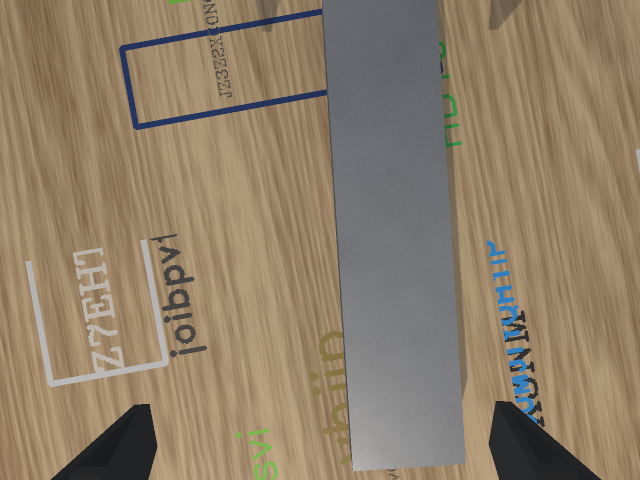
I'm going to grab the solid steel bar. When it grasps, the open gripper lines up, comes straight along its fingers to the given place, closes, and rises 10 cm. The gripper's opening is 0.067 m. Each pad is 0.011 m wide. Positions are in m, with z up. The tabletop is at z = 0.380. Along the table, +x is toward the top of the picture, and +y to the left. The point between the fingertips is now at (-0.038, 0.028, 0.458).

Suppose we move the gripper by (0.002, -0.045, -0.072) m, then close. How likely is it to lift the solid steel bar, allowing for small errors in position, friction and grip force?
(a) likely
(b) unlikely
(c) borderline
b

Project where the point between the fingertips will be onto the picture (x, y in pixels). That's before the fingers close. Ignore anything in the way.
(457, 344)

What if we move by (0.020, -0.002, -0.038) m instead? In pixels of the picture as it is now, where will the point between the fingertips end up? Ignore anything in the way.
(331, 299)

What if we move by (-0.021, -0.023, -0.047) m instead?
(403, 441)

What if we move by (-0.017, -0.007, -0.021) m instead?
(352, 465)
